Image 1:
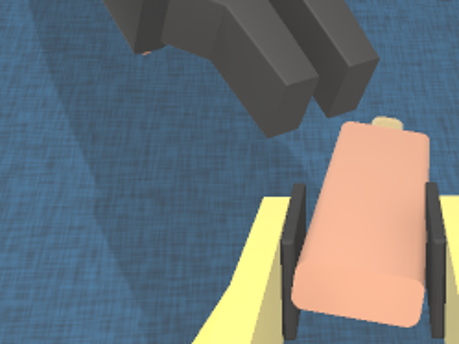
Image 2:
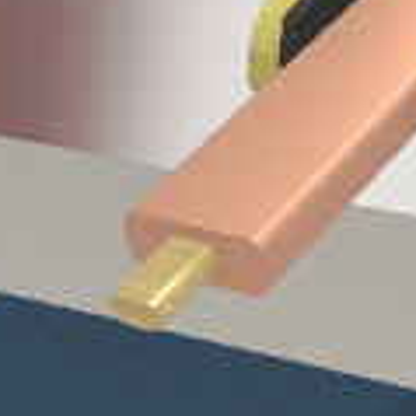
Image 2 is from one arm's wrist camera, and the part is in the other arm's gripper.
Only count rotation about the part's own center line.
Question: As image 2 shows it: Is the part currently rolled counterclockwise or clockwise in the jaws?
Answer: counterclockwise
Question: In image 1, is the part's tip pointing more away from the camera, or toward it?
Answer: away
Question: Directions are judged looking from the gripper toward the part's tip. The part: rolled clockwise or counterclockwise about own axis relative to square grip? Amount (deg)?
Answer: clockwise, 9°
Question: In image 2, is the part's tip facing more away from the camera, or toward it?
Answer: toward
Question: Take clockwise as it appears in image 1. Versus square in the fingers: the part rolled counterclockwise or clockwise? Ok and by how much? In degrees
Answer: clockwise, 9°
